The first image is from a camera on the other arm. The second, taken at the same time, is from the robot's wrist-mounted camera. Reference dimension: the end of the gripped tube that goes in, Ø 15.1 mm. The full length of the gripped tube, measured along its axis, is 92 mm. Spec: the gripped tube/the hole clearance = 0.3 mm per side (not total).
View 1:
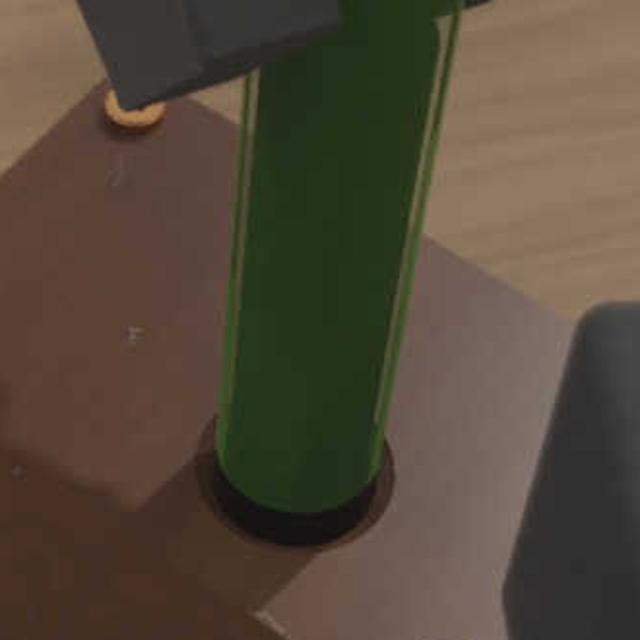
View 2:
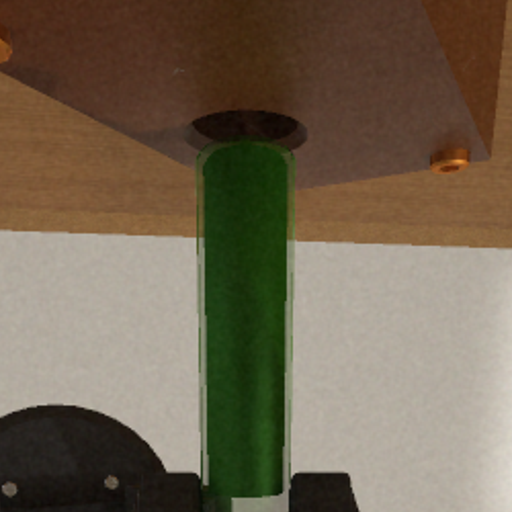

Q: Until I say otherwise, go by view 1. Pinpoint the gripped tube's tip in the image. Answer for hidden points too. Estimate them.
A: (297, 451)
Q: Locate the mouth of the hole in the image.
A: (294, 467)
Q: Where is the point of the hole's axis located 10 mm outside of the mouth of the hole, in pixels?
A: (306, 407)
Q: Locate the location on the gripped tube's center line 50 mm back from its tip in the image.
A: (349, 47)
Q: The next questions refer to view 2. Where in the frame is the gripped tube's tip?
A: (245, 155)
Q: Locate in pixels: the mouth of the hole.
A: (245, 136)
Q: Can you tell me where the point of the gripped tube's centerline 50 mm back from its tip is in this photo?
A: (245, 485)
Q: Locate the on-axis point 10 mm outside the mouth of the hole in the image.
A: (245, 211)
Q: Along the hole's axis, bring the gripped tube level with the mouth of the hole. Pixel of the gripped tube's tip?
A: (245, 136)
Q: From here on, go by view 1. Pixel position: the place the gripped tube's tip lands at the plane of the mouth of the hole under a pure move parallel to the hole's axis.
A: (294, 466)
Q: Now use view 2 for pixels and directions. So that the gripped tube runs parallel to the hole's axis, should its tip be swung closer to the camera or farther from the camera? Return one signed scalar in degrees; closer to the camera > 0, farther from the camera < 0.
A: +4
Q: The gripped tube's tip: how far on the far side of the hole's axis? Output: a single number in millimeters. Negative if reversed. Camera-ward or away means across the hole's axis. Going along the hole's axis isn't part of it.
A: -0.1
